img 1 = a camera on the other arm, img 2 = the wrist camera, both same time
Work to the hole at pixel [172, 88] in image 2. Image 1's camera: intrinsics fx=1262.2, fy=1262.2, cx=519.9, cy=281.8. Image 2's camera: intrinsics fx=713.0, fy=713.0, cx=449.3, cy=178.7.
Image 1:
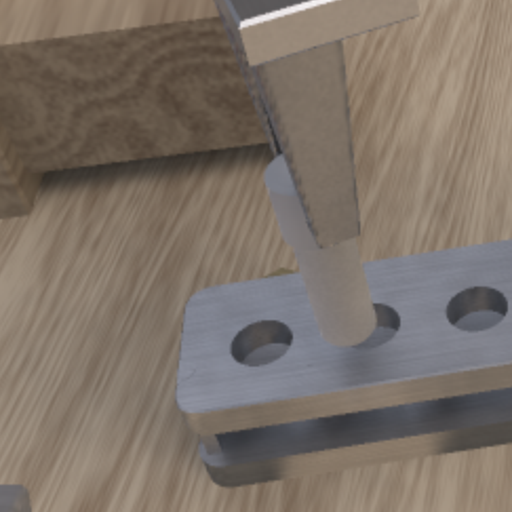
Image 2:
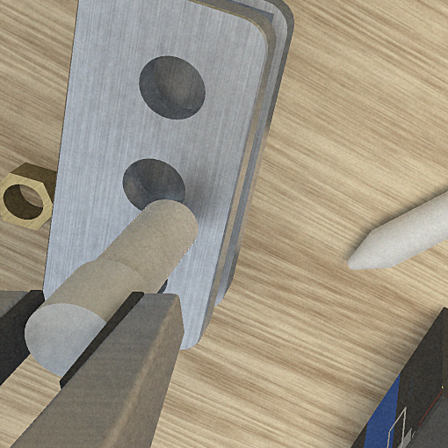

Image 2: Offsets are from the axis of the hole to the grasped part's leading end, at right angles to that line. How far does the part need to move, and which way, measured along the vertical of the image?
25 mm toward the top
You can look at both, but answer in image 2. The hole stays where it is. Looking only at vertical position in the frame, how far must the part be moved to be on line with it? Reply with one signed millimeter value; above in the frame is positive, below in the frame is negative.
+25 mm
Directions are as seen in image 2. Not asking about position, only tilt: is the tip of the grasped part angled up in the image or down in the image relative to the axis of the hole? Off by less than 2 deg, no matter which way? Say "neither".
neither
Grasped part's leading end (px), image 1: [349, 327]
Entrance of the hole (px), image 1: [476, 308]
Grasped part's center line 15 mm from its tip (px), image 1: [332, 270]
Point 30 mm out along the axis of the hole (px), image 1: [454, 193]
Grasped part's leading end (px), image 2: [171, 223]
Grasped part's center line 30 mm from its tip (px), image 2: [99, 309]
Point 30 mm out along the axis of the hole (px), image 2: [99, 142]
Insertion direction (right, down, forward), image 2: [0.01, -0.39, 0.92]
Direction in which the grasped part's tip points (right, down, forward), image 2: [0.01, -0.39, 0.92]
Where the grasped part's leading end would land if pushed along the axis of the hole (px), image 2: [183, 208]
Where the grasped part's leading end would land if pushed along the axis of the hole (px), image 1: [356, 351]
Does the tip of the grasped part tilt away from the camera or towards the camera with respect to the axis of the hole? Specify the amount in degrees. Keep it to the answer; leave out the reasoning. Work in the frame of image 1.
0 deg
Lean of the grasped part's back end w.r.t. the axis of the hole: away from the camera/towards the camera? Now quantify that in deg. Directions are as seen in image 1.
0 deg
